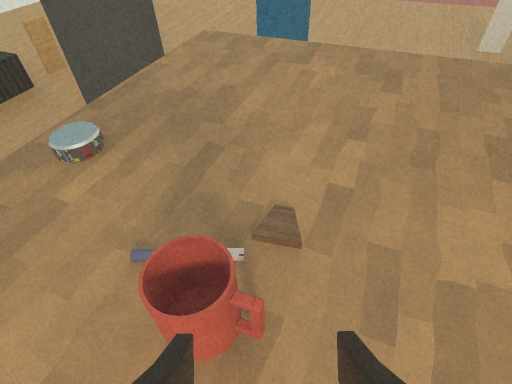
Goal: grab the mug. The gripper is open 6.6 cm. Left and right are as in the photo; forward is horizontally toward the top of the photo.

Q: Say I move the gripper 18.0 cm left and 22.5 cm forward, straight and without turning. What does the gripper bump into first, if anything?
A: Nothing

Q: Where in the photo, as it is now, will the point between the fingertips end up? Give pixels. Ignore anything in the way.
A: (78, 113)

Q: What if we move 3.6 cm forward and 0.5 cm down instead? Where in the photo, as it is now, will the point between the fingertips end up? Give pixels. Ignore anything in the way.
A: (263, 289)

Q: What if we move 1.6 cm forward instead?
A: (264, 323)
